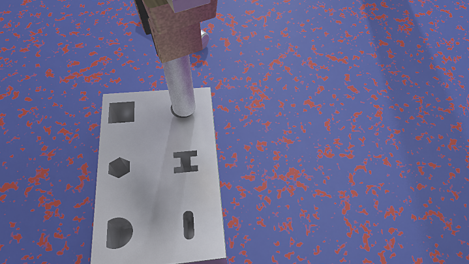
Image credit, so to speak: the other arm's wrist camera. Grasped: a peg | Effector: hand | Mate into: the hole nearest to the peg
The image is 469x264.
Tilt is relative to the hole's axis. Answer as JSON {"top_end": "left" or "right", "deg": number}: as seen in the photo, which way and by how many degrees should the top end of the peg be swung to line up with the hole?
{"top_end": "left", "deg": 2}
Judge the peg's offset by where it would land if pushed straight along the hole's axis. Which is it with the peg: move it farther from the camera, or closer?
Move it farther from the camera, 3.4 mm.
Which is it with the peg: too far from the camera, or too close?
Too close to the camera, 3.4 mm.
